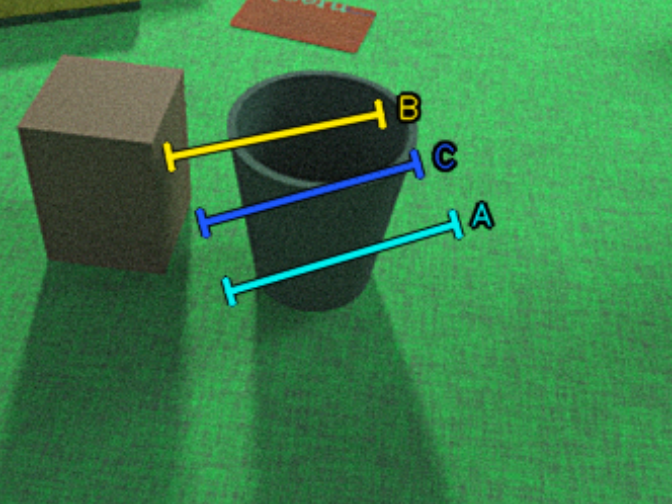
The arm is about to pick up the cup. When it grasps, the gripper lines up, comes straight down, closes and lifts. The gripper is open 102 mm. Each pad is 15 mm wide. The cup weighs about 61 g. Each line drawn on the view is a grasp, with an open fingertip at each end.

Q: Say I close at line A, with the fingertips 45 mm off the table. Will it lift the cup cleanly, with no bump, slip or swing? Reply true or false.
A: false
